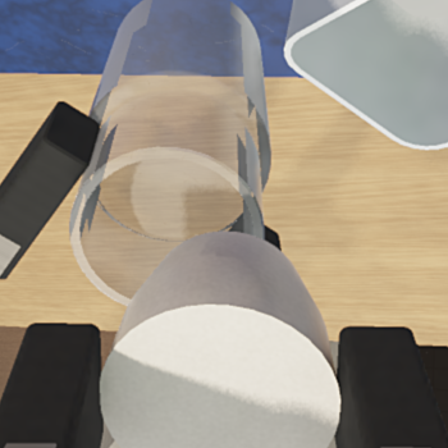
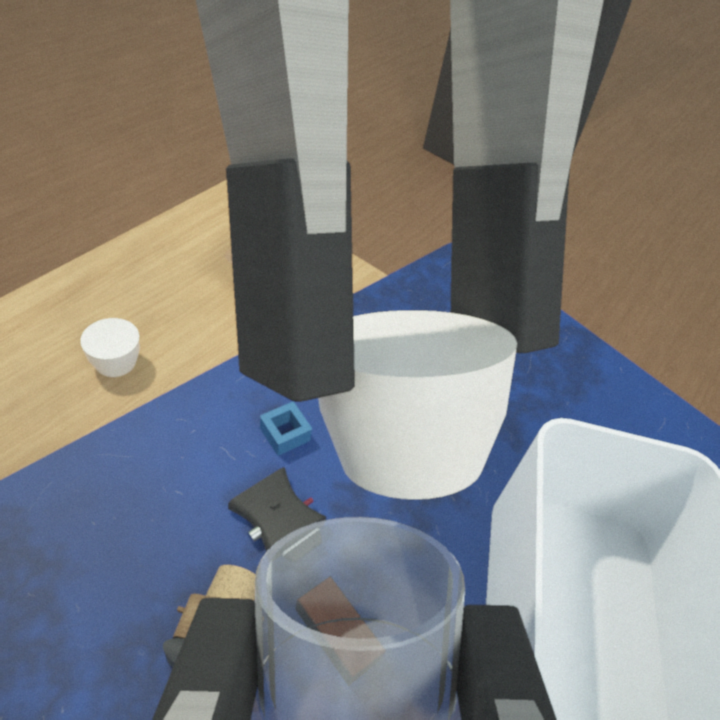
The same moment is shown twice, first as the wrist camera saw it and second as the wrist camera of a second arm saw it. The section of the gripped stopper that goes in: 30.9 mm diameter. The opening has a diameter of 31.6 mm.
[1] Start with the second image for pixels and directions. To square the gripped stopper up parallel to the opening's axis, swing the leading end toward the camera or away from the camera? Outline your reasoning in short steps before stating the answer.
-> If it were straight, the gripped stopper would be seen about 63° from end-on
It's seen about 61° from end-on
Its back end leans 63 - 61 = 2° toward the camera, so its leading end points away from the camera
=> Toward

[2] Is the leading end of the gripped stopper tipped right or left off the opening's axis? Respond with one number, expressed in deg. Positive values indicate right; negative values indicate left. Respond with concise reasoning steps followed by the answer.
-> Leading end at [411, 460]
20 mm back along its center line: [412, 351]
If it were straight, that would be at [417, 350]
The difference has a component of 4.8 px left
At about 6.15 px/mm, that's 4.8 / 6.15 = 0.8 mm
Its back end leans asin(0.8 / 20) = 2° that way, so its leading end points right
=> 2

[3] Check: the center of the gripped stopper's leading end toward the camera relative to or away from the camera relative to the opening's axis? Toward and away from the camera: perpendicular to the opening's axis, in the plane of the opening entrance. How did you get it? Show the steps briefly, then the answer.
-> The second image: leading end at [411, 460], opening at [359, 572]
The first image: leading end at [228, 294], opening at [166, 234]
Let g be the gap along the axis, d the offset away from the second image's camera, and s the offset to the right in the second image
s ≈ 8.2 mm
In the second image it looks 18.5 mm out along the axis: 0.81 g + 0.59 d - 0.03 s = 18.5
In the first image it looks 8.2 mm out along the axis: 0.57 g - 0.71 d + 0.42 s = 8.2
Solving: g = 17.7 mm, d = 7.5 mm
=> Away
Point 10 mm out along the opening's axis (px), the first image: [162, 269]
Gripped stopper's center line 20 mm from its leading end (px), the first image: [219, 391]
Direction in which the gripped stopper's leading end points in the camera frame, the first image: [0.07, -0.34, 0.94]
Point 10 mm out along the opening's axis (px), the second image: [361, 520]
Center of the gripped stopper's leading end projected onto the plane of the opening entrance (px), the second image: [407, 548]
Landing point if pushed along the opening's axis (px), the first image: [227, 230]
